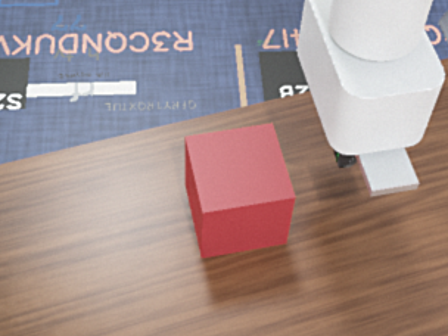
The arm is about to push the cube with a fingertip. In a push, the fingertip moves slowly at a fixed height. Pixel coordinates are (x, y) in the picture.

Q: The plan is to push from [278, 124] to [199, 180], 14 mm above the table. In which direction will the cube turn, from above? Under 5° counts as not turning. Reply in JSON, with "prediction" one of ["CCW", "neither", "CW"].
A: {"prediction": "CCW"}
